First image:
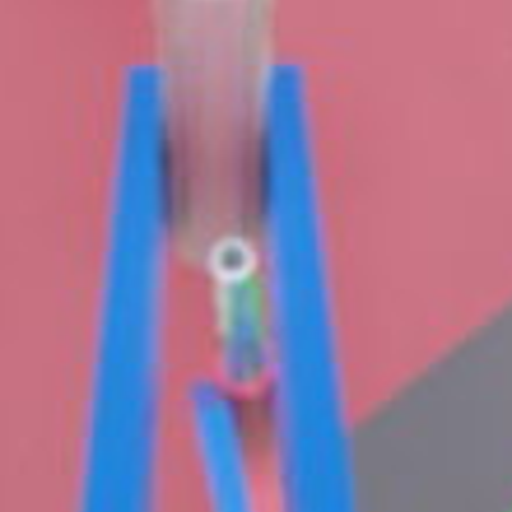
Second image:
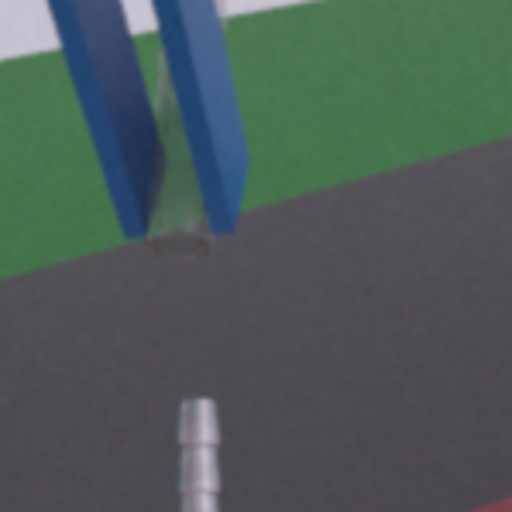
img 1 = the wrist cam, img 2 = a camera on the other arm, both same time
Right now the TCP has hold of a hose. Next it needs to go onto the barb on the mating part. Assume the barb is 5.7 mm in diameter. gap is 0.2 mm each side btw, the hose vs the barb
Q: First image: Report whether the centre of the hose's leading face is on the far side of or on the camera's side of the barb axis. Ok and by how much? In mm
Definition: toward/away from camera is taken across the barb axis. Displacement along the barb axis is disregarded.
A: Camera's side, 7 mm
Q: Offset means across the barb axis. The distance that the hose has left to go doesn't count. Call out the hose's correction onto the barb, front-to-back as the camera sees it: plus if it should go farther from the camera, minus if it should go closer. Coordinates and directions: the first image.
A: +7 mm
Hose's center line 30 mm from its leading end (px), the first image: (213, 26)
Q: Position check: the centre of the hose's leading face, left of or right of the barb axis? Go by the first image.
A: Left
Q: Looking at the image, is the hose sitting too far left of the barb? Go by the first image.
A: Yes
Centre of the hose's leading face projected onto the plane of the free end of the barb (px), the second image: (181, 391)
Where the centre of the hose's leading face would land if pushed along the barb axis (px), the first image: (228, 324)
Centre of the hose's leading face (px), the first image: (215, 225)
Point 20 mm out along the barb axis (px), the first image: (220, 158)
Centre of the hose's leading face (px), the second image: (179, 246)
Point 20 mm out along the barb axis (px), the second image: (196, 263)
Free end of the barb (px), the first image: (232, 259)
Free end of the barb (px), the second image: (198, 403)
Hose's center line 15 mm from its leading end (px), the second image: (185, 147)
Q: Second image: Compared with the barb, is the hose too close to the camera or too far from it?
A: Too close
